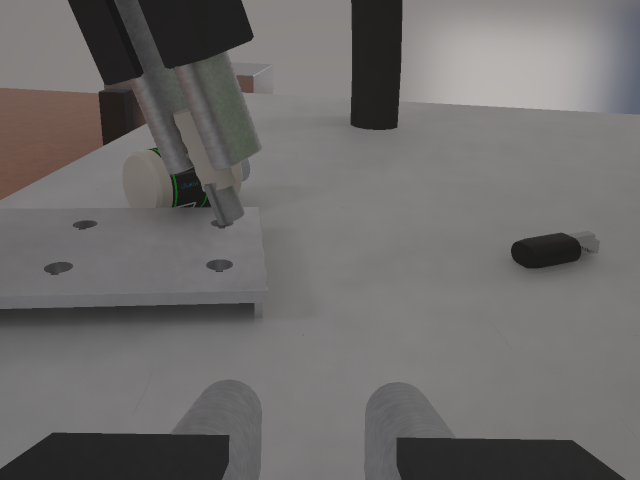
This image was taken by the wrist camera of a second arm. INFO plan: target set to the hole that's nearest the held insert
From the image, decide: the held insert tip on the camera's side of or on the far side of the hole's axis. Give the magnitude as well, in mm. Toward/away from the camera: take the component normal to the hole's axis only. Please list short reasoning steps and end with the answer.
Bottom at (232, 217), hole at (219, 264)
Gap along the axis ≈ 20.2 mm
Pushed straight in, it lands at (233, 264)
Its miss has a component of 0.4 px away from the camera
Scale that way ≈ 0.99 px/mm
Offset = 0.4 / 0.99 = 0.4 mm
Answer: Far side, 0.4 mm
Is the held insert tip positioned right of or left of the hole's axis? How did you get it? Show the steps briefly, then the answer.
Bottom at (232, 217), hole at (219, 264)
Gap along the axis ≈ 20.2 mm
Pushed straight in, it lands at (233, 264)
Its miss has a component of 13.4 px right
Scale that way ≈ 2.47 px/mm
Offset = 13.4 / 2.47 = 5.4 mm
Answer: Right
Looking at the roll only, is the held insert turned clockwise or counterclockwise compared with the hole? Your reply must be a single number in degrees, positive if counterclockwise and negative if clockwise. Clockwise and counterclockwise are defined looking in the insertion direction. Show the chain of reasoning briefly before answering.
Across its bottom, its midline runs from (222, 218) to (241, 216)
Matched to the hole, that would run from (220, 221) to (244, 213)
So it's rolled about 37° clockwise
Answer: -37
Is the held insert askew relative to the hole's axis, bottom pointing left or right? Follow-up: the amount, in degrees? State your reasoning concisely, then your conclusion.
Bottom at (232, 217)
20 mm back along its center line: (213, 171)
If it were straight, that would be at (231, 168)
The difference has a component of 17.6 px left
At about 2.62 px/mm, that's 17.6 / 2.62 = 6.7 mm
Its top leans asin(6.7 / 20) = 20° that way, so its bottom points right
Answer: Right, 20 degrees
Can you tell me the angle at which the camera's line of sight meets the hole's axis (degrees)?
66 degrees
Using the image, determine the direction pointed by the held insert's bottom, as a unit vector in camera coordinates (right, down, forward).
[0.31, 0.88, 0.36]
